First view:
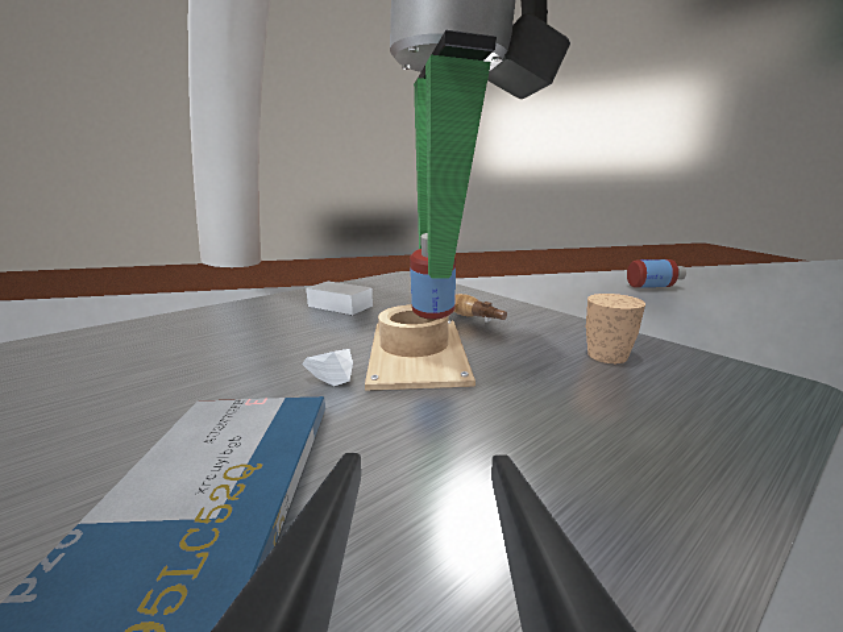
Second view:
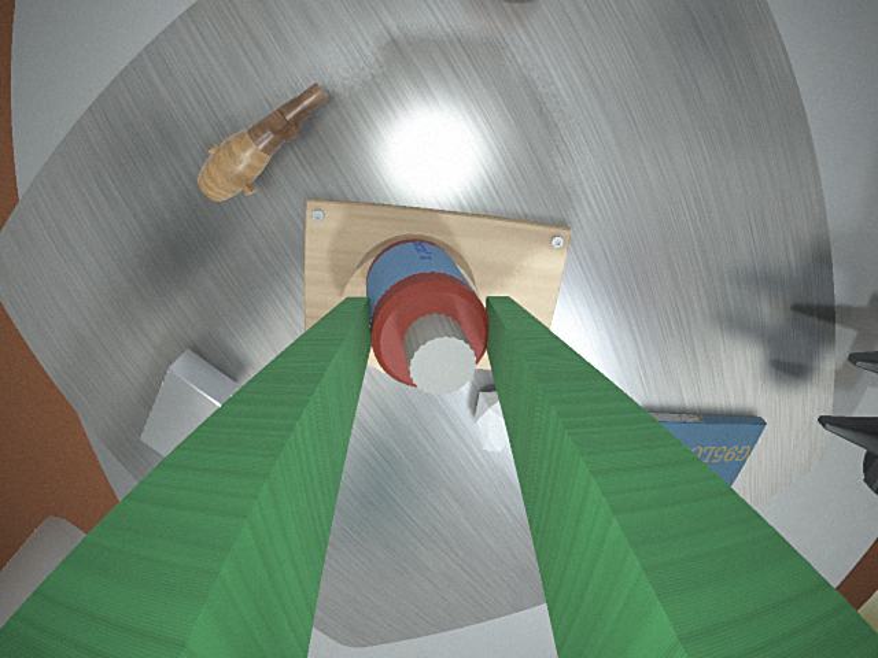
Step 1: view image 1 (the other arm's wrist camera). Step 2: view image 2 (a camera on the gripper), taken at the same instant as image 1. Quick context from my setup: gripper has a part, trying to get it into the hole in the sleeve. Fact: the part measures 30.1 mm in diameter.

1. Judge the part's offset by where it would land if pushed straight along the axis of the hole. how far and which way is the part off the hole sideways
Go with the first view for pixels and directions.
14.0 mm right
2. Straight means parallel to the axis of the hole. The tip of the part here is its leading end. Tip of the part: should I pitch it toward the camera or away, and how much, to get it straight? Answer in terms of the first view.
Toward, 10°
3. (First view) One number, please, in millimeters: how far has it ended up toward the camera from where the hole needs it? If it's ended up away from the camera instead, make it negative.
-1.4 mm
